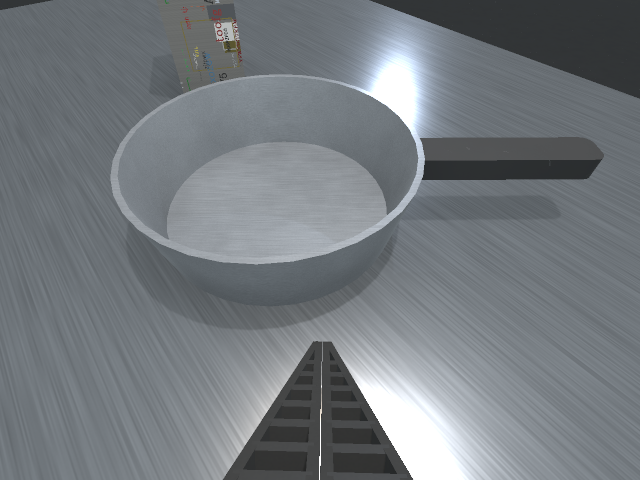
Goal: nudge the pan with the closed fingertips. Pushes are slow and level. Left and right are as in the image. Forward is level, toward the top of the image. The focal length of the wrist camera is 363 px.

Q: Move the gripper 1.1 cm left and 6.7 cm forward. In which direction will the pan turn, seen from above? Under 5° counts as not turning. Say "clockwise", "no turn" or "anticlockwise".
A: no turn

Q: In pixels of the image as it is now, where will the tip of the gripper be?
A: (301, 228)

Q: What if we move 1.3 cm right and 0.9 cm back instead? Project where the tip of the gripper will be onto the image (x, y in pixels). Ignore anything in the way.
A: (355, 373)

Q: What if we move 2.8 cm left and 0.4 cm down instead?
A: (254, 353)
